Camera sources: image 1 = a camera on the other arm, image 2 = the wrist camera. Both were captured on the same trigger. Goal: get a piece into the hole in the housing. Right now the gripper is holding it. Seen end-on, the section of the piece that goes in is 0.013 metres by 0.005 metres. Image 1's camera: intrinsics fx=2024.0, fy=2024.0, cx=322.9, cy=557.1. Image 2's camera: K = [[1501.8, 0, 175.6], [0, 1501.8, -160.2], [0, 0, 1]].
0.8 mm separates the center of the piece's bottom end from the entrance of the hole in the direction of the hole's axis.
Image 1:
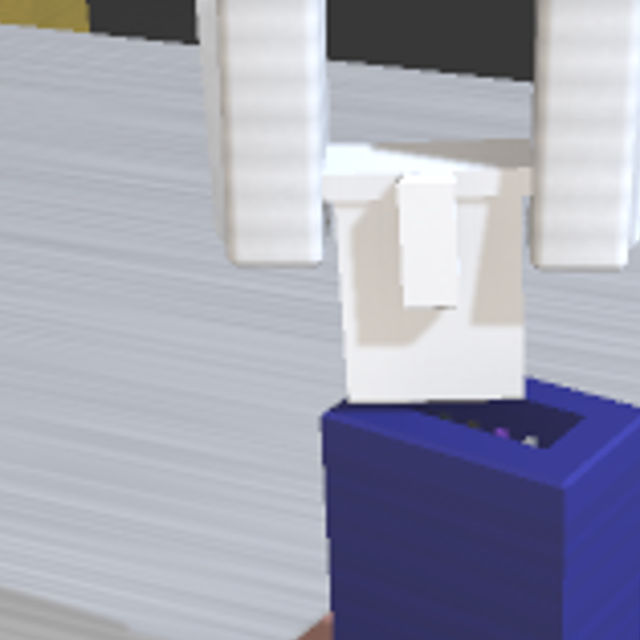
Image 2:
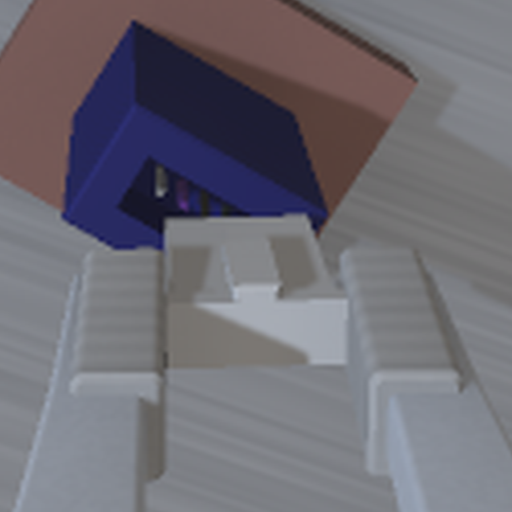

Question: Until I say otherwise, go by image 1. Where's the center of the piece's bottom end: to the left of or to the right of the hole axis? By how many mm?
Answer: 3.6 mm left

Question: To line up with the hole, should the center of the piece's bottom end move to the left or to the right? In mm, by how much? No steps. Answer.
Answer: 3.6 mm right

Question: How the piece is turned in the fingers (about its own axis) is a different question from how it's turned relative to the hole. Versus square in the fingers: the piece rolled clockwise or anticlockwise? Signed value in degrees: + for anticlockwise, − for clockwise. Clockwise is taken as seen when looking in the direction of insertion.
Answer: 0

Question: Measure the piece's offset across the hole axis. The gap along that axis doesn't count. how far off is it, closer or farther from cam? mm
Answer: farther, 2.1 mm

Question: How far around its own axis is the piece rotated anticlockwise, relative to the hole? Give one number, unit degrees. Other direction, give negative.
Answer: +32

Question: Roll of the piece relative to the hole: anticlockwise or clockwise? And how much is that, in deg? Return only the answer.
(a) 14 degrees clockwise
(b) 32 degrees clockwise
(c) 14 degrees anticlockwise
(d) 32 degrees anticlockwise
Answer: d
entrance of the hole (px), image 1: (486,409)
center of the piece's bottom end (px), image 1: (437,387)
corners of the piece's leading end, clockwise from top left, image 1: (352,374), (523,369), (524,401), (348,406)
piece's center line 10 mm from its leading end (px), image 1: (431,265)
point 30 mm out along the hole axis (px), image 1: (483,10)
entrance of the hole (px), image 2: (196,218)
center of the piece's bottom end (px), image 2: (236,242)
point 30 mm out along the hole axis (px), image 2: (215,382)
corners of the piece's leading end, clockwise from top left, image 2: (165,217), (306,214), (306,265), (165,269)
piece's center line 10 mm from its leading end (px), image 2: (247,289)
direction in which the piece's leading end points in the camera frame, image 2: [-0.05, -0.14, 0.99]
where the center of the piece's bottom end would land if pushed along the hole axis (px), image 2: (235,238)
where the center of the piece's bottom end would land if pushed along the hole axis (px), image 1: (437,397)
